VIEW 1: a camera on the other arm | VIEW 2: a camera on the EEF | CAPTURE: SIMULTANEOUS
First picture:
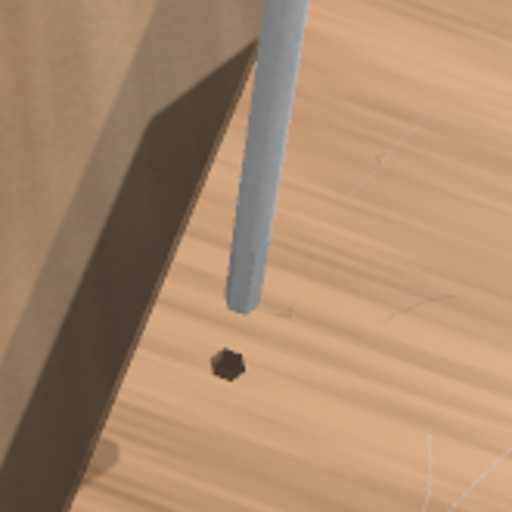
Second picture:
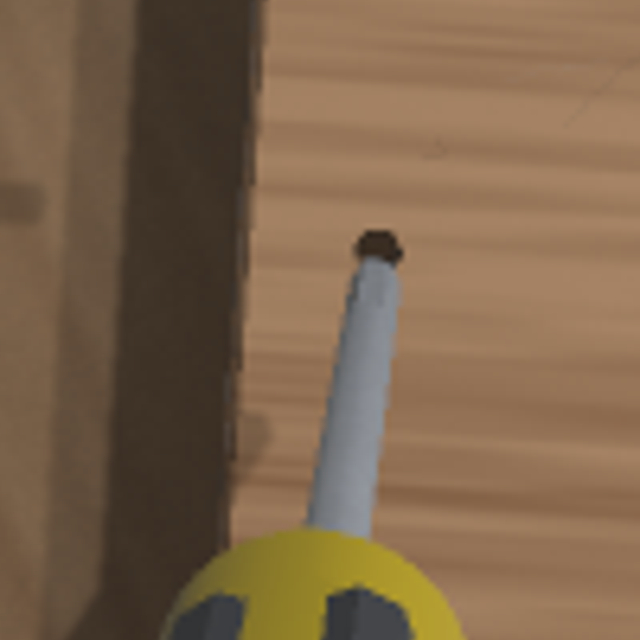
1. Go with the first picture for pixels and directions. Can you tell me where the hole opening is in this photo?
[227, 364]

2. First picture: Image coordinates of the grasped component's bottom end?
[241, 301]

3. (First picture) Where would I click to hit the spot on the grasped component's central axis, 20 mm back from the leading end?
[262, 161]

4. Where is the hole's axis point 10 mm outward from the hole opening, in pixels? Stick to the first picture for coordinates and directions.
[244, 309]

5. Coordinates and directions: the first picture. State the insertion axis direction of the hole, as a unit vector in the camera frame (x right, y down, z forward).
[-0.04, 0.34, 0.94]

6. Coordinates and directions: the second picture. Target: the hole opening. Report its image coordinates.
[377, 253]

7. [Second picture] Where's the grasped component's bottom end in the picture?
[375, 281]

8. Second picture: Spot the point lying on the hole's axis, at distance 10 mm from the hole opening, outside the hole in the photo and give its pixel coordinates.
[383, 302]

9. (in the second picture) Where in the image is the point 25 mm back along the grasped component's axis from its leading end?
[355, 413]

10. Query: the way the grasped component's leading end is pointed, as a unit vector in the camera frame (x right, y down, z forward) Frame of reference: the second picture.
[0.08, -0.13, 0.99]

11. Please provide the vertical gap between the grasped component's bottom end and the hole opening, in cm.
0.93

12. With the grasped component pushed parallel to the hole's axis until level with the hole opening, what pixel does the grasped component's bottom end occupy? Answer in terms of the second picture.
[370, 236]

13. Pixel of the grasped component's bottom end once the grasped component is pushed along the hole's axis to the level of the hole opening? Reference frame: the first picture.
[226, 353]

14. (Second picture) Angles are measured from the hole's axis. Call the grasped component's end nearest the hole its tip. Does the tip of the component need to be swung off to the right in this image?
No.

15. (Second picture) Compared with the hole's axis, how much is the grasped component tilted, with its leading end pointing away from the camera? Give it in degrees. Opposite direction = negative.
+2.1

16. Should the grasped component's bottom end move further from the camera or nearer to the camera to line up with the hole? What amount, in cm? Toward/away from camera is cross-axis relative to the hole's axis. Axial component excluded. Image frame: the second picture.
0.11 cm further

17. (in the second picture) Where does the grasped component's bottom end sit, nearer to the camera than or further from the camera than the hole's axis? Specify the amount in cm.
0.11 cm nearer

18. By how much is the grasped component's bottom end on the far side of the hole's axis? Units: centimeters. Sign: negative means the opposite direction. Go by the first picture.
+0.11

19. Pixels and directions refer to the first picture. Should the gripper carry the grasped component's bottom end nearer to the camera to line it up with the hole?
Yes

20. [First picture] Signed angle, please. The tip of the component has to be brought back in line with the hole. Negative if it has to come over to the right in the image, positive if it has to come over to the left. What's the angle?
4.6°

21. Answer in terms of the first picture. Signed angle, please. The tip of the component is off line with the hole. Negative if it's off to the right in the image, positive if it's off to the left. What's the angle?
-4.6°
